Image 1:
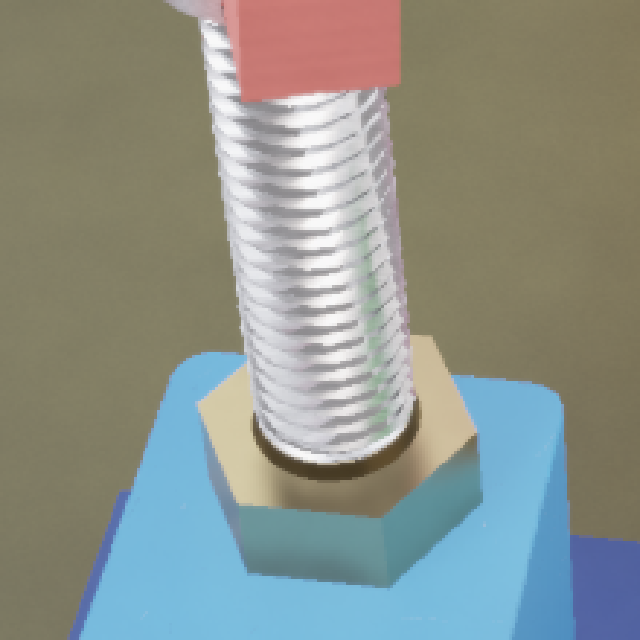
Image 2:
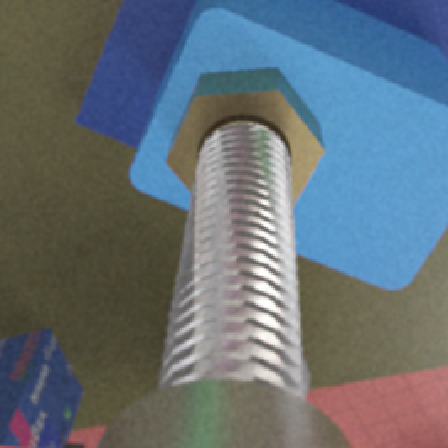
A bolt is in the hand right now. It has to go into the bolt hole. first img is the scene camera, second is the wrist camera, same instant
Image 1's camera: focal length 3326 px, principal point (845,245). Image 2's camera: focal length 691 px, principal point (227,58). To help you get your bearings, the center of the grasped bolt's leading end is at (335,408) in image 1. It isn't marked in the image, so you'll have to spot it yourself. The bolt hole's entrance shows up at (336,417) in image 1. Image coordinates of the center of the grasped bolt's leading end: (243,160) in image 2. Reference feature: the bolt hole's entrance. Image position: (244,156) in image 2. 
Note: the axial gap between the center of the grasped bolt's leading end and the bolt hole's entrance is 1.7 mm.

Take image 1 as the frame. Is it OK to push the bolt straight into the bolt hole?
Yes. It's lined up and straight, so push it straight in.
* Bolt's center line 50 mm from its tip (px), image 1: (299,108)
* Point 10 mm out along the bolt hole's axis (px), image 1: (330,362)
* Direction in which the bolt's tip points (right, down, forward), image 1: [-0.03, 0.71, 0.70]
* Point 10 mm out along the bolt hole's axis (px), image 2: (242,180)
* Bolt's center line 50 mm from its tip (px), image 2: (234,325)
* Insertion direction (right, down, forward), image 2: [0.05, -0.36, 0.93]
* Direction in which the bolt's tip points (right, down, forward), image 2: [0.05, -0.36, 0.93]
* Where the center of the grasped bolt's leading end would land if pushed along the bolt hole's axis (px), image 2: (244,156)
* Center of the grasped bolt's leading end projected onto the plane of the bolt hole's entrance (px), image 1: (336,417)
